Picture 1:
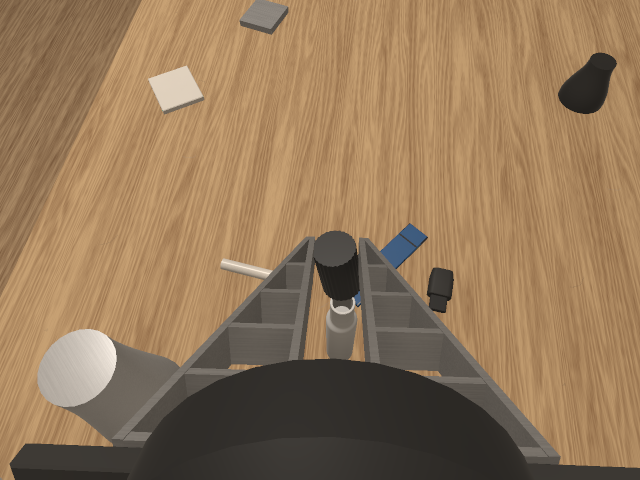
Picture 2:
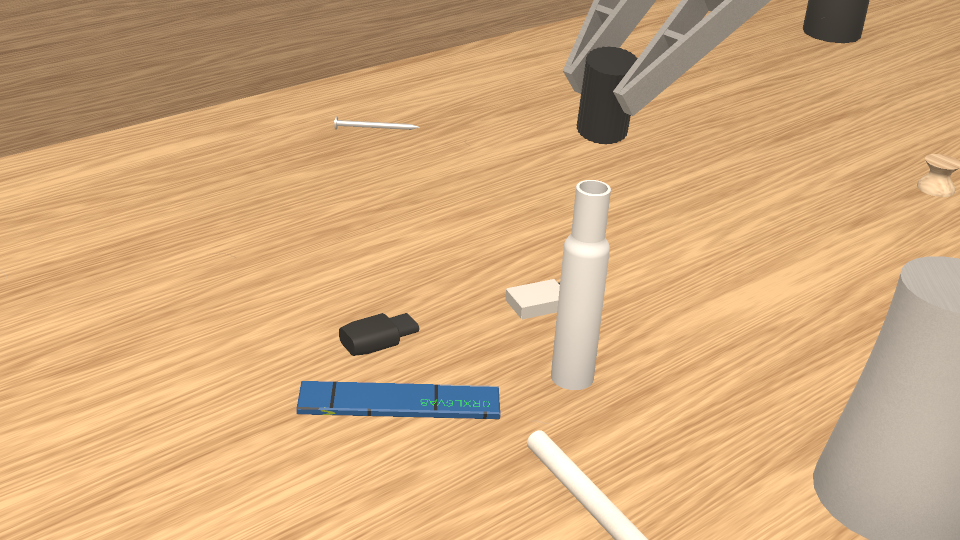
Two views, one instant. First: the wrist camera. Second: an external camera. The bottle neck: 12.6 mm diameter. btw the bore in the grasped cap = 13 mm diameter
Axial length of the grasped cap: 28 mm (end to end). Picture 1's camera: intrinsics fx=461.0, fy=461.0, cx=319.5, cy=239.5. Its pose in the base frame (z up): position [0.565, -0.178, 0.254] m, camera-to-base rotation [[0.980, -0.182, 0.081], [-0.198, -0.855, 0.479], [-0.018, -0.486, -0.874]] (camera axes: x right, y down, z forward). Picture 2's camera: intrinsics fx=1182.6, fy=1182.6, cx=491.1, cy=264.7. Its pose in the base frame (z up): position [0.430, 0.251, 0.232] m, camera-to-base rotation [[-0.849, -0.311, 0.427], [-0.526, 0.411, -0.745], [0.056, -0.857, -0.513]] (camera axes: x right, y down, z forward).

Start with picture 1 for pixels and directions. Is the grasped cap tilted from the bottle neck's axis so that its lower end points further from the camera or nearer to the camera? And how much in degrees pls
Nearer, 6.8°

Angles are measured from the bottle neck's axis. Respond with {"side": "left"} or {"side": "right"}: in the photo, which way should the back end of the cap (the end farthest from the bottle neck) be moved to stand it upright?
{"side": "right"}

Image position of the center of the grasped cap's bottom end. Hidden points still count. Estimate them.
(342, 283)

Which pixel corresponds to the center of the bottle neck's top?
(342, 302)

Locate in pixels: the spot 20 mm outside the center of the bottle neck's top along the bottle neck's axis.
(343, 286)

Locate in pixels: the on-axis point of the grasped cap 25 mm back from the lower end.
(334, 252)

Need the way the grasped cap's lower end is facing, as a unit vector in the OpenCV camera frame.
[0.16, 0.59, 0.79]

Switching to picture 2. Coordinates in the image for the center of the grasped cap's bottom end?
(602, 129)

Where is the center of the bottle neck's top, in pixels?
(593, 187)

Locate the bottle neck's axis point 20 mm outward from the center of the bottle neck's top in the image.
(599, 136)

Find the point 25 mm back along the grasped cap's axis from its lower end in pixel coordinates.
(611, 68)

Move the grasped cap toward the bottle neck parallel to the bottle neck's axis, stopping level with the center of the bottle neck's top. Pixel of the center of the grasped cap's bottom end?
(595, 188)

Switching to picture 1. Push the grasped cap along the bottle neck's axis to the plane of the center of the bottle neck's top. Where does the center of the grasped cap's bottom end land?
(341, 302)

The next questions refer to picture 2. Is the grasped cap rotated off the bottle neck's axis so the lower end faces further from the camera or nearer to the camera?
Further
